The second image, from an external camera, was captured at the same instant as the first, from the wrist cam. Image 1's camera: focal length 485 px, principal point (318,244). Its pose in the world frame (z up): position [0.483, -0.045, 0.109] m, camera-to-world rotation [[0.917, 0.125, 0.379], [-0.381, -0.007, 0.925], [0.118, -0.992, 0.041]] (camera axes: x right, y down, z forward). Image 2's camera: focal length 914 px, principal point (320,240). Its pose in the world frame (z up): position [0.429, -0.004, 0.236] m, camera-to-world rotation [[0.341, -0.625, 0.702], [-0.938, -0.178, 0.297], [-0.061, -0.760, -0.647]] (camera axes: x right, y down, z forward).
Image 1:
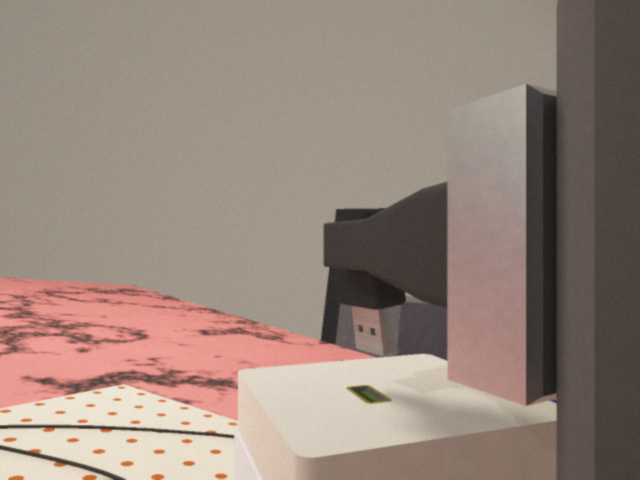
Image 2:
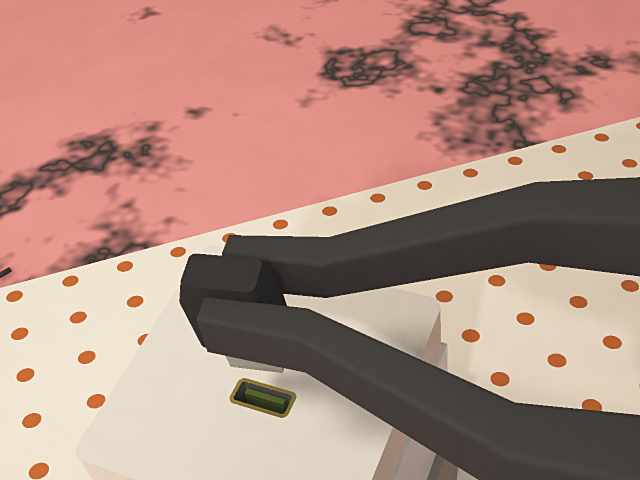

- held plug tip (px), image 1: (376,350)
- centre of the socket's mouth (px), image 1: (368,393)
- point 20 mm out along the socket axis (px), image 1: (368,313)
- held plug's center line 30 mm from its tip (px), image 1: (363,232)
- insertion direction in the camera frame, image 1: [0.00, 1.00, 0.00]
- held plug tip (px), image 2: (258,361)
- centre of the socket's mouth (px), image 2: (262,397)
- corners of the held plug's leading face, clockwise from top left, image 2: (235,349), (287,355), (283,373), (229,367)
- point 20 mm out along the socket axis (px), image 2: (247,344)
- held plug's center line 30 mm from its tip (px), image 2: (226,285)
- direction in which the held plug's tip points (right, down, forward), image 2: [0.15, 0.58, 0.80]
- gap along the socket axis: 10.6 mm
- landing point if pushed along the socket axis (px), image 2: (266,388)
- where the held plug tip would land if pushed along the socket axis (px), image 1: (376,392)
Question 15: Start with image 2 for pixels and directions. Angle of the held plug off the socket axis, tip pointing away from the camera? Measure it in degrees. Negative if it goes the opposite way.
5.8
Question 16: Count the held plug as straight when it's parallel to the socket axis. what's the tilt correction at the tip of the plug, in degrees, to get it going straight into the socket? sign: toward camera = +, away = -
+5.8°
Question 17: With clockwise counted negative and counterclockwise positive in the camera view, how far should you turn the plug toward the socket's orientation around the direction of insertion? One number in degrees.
-9.8°
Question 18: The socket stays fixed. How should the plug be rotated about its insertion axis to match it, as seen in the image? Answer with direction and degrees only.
clockwise 9.8 degrees
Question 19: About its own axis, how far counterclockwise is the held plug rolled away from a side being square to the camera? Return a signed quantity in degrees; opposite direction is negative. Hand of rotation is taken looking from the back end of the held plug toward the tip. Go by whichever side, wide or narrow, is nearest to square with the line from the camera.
-34.2
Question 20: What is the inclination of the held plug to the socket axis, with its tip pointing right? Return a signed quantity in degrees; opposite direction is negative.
4.1
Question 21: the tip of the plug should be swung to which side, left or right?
left
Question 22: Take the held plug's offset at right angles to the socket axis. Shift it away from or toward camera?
Toward
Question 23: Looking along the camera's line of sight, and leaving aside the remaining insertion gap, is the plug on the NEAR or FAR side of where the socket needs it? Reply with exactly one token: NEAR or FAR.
FAR
